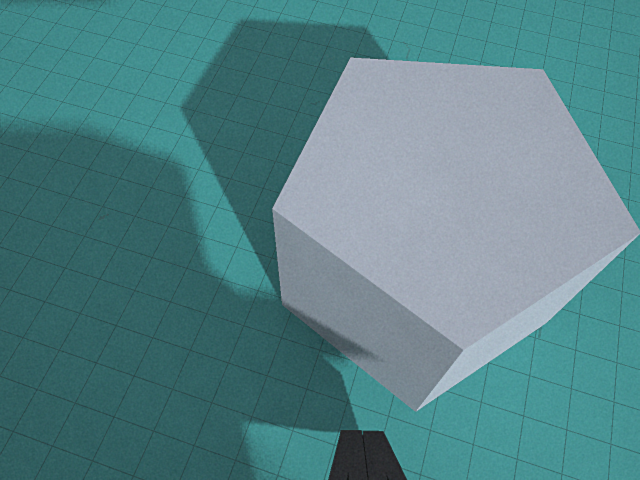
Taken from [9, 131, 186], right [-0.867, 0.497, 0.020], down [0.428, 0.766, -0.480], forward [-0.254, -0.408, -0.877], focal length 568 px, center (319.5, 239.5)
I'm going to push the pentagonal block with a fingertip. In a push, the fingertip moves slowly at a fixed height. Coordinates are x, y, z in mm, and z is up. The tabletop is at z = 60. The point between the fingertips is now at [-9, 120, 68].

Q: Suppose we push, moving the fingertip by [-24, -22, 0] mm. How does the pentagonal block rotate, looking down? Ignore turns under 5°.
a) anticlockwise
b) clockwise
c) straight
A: c

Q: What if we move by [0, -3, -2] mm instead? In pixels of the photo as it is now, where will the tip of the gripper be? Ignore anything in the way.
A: [353, 436]
